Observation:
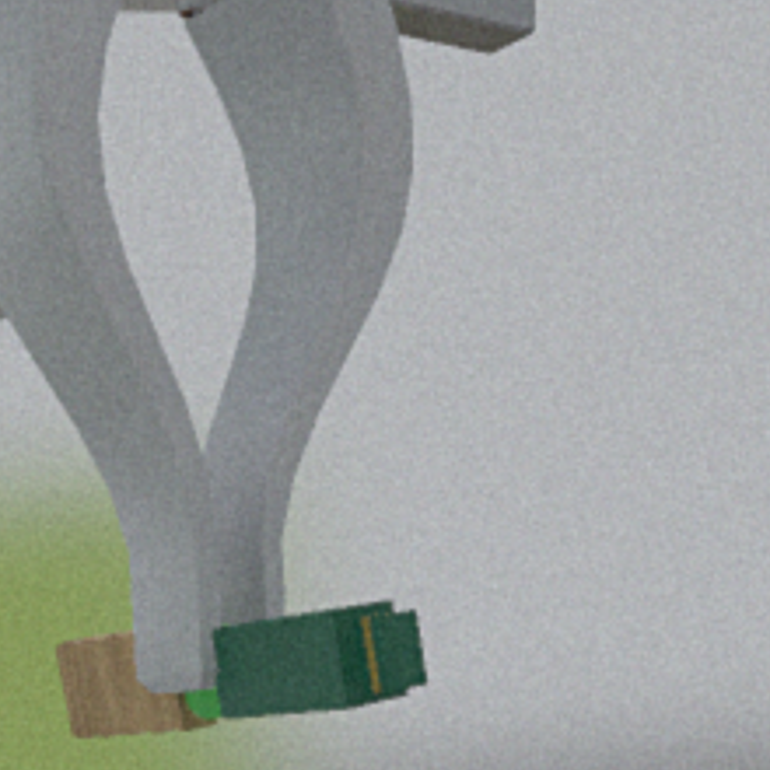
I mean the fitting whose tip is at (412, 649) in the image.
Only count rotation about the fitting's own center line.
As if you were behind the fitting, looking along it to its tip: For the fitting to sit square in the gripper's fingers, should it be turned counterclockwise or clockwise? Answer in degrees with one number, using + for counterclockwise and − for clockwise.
9

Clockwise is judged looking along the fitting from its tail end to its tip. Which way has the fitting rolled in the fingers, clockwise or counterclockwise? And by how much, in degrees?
Clockwise, 9°

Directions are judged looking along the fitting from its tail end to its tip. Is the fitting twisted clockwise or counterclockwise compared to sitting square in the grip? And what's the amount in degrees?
Clockwise, 9°
